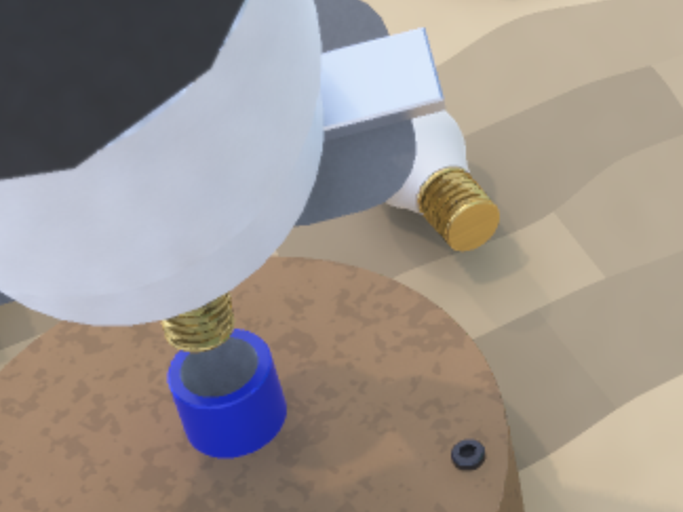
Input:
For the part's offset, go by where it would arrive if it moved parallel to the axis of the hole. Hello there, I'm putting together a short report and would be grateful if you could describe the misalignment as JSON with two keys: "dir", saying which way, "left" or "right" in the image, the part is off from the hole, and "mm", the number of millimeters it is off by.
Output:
{"dir": "left", "mm": 1.3}
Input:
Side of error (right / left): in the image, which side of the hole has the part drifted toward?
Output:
Left
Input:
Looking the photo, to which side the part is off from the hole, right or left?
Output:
Left
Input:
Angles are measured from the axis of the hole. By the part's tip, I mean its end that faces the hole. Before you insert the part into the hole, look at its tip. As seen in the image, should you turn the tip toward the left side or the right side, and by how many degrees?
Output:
The right side, 7 degrees
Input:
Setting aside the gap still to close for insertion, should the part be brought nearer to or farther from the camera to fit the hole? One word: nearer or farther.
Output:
nearer
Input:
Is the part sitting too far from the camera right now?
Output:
Yes
